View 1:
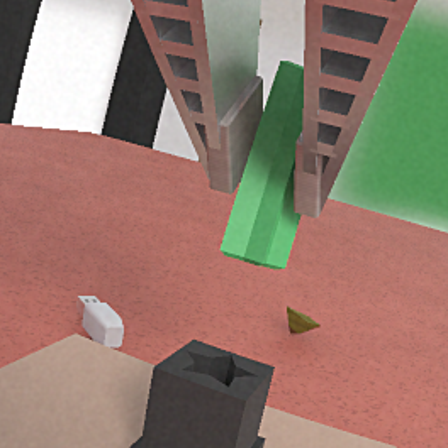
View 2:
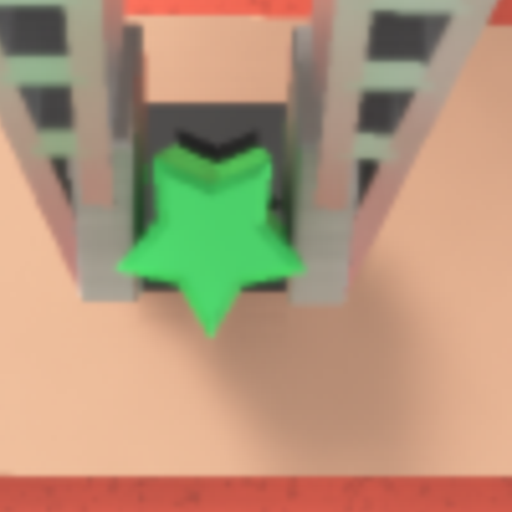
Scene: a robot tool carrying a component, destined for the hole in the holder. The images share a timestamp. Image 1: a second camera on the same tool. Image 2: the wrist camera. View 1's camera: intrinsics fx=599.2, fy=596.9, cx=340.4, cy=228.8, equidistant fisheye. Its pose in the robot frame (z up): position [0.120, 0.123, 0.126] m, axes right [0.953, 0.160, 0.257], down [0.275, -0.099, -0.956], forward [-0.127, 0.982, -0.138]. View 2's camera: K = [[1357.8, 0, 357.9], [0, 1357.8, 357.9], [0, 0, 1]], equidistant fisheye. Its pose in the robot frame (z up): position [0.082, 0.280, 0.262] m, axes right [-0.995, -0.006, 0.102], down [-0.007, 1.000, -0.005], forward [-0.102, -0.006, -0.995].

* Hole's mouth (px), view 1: (217, 367)
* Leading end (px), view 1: (248, 261)
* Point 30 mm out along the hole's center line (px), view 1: (244, 251)
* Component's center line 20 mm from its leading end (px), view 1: (272, 182)
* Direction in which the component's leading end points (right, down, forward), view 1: [-0.29, 0.96, -0.04]
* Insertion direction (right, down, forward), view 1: [-0.26, 0.96, 0.14]
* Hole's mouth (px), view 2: (217, 184)
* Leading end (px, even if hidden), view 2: (217, 205)
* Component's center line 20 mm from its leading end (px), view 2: (215, 216)
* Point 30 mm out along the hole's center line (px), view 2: (216, 152)
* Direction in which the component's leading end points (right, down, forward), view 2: [-0.09, -0.18, 0.98]
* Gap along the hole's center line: 26.4 mm
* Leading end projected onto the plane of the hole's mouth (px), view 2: (217, 226)
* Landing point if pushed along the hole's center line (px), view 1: (225, 359)
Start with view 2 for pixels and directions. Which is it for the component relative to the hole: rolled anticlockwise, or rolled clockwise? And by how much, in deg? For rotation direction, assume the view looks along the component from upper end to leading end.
0°
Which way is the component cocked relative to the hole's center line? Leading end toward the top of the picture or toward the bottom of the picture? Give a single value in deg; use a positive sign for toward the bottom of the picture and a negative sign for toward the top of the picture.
-10
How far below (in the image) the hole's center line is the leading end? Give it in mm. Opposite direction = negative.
6.1
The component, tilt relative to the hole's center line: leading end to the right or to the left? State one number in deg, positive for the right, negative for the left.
0
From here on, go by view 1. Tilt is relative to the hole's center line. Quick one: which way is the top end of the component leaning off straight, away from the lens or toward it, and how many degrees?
Away from the lens, 10°
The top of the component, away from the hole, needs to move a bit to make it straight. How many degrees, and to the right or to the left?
3° to the left
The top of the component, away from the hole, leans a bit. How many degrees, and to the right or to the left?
3° to the right
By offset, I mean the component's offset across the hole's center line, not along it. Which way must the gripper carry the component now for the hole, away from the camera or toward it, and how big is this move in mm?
Toward the camera, 5.9 mm.
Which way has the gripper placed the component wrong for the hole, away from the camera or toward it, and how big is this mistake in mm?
Away from the camera, 5.9 mm.
